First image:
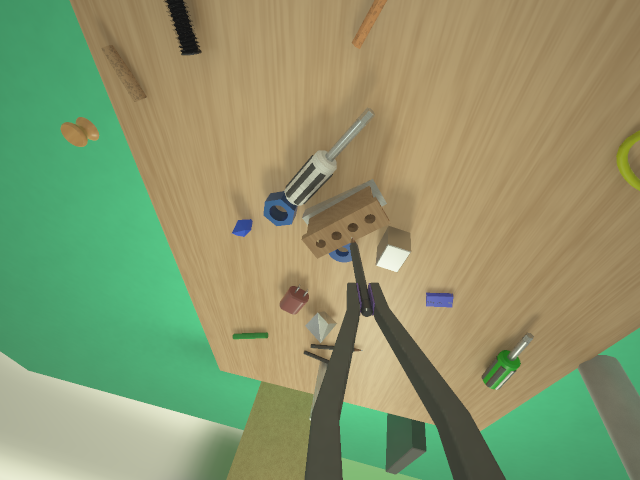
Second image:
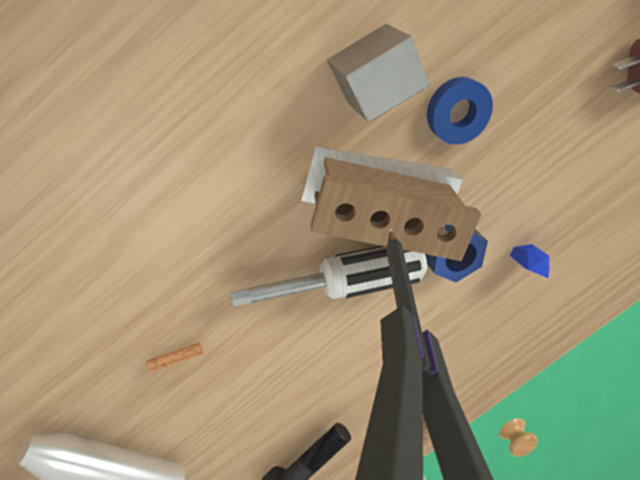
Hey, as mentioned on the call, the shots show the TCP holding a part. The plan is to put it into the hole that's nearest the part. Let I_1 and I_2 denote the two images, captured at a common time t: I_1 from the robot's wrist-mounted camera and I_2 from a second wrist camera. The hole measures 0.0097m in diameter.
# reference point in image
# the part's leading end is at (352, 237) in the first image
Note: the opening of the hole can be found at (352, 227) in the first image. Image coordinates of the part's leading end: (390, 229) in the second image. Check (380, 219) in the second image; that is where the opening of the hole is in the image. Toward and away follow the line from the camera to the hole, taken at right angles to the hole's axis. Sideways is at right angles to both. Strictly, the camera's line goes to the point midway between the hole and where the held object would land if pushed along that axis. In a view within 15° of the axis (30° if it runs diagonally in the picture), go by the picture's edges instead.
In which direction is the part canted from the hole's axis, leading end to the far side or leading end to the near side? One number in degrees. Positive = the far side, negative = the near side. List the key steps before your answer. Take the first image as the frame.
If it were straight, the part would be seen about 34° from end-on
It's seen about 30° from end-on
Its back end leans 34 - 30 = 4° to the near side, so its leading end points to the far side
Final answer: +4
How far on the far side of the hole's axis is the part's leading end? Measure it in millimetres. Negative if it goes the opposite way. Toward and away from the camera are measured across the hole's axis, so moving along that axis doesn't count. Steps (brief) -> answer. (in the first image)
The first image: leading end at (352, 237), hole at (352, 227)
The second image: leading end at (390, 229), hole at (380, 219)
Let g be the gap along the axis, d the offset away from the first image's camera, and s the offset to the right in the first image
s ≈ -1.5 mm
In the first image it looks 8.1 mm out along the axis: 0.54 g + 0.84 d = 8.1
In the second image it looks 5.7 mm out along the axis: 0.48 g - 0.42 d - 0.77 s = 5.7
Solving: g = 11.5 mm, d = 2.3 mm
Final answer: +2.3
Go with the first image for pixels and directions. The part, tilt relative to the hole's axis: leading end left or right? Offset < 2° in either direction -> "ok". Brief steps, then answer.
Leading end at (352, 237)
50 mm back along its center line: (358, 271)
If it were straight, that would be at (355, 275)
The difference has a component of 3.7 px right
At about 1.4 px/mm, that's 3.7 / 1.4 = 2.6 mm
Its back end leans asin(2.6 / 50) = 3° that way, so its leading end points left
Final answer: left
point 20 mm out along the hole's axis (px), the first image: (354, 240)
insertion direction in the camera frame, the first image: [0.04, -0.57, 0.82]
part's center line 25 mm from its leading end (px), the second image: (396, 259)
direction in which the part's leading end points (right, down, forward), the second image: [0.00, -0.50, 0.87]
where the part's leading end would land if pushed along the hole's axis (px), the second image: (385, 218)
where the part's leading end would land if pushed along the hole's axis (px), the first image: (351, 229)
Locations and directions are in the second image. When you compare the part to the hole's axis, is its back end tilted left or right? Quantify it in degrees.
5° left
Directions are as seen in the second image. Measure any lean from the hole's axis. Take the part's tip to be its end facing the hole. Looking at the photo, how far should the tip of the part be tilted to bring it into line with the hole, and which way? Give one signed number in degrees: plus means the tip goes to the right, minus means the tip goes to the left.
-5°
